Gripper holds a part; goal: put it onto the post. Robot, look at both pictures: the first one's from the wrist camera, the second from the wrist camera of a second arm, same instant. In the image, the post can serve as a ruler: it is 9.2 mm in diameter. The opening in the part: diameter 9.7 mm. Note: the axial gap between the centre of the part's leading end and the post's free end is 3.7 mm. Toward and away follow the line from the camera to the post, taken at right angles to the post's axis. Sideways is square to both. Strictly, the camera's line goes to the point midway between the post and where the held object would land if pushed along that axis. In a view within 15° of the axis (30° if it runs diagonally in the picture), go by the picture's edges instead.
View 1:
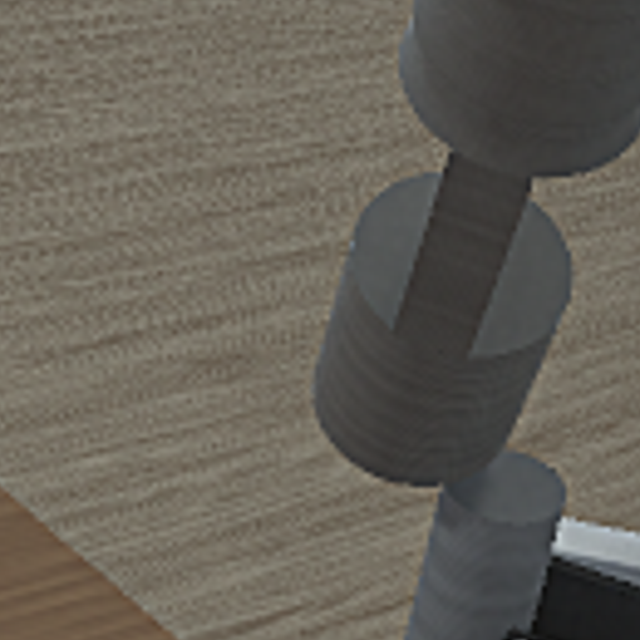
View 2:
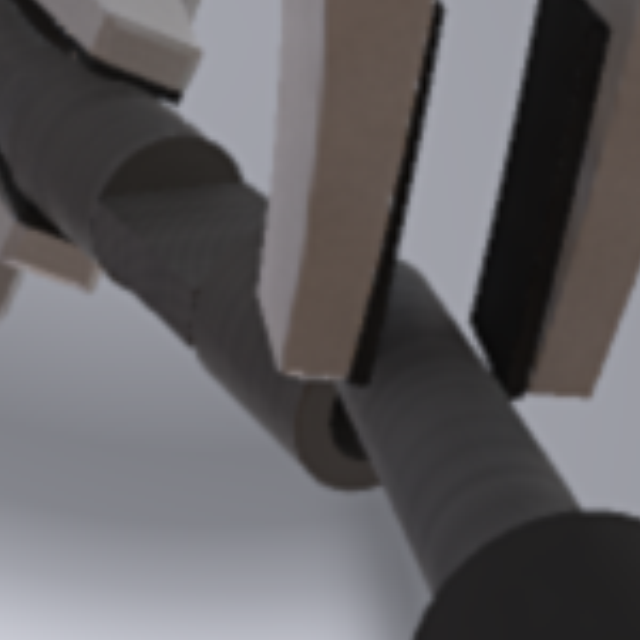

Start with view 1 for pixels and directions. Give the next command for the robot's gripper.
Tilt the part's tail end 5° left and 23° away from the camera, pivoting on its leading end. Shift the part 8 mm right and 3 mm towards the camera. Then guide it straight on.

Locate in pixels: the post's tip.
(505, 485)

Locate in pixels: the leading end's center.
(413, 398)

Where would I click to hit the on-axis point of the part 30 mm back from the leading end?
(504, 139)

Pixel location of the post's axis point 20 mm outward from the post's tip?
(560, 247)

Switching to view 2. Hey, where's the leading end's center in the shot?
(384, 405)

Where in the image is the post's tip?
(373, 316)

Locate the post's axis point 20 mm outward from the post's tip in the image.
(326, 235)

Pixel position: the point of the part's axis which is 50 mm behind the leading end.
(105, 160)

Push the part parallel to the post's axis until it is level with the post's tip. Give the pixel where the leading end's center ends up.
(393, 424)

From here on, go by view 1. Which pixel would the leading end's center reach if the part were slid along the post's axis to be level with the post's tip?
(405, 439)
